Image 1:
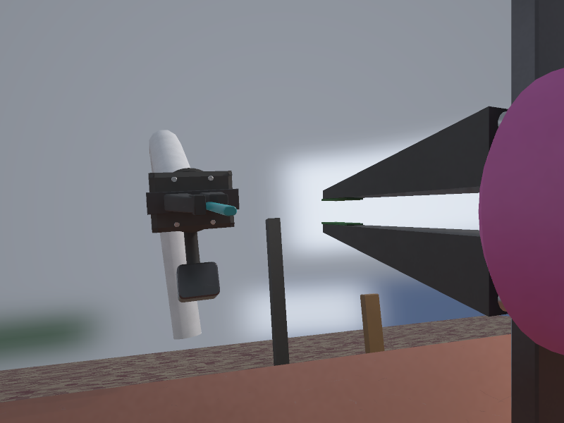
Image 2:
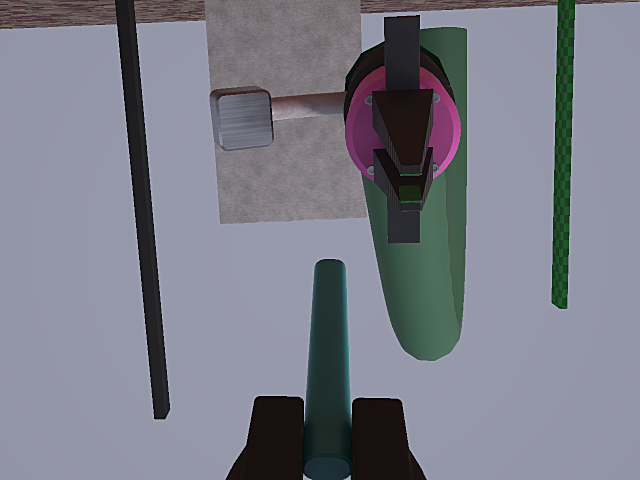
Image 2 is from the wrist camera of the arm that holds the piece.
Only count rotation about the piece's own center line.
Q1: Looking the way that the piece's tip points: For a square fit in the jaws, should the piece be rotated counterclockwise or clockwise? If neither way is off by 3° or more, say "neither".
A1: neither
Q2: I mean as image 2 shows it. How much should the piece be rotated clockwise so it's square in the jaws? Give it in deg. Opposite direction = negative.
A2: 0
